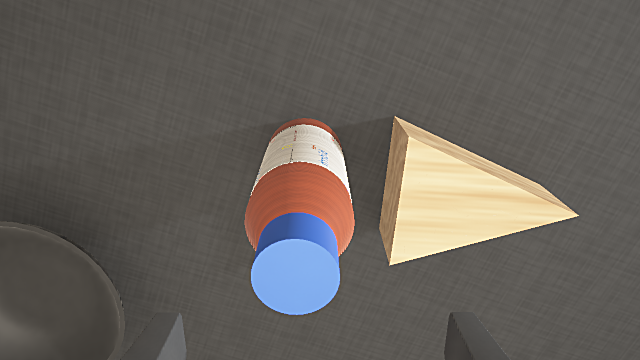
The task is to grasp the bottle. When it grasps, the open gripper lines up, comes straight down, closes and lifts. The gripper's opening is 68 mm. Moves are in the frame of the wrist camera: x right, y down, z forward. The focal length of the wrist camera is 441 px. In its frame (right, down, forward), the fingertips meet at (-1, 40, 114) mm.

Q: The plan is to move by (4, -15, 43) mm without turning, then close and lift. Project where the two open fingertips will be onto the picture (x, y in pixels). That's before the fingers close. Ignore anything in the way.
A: (232, 250) and (423, 250)

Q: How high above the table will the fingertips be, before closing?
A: 105 mm

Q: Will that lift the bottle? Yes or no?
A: Yes

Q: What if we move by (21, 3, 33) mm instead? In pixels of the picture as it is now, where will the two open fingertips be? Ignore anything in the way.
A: (276, 309) and (480, 308)

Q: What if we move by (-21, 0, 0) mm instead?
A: (101, 334) and (364, 334)
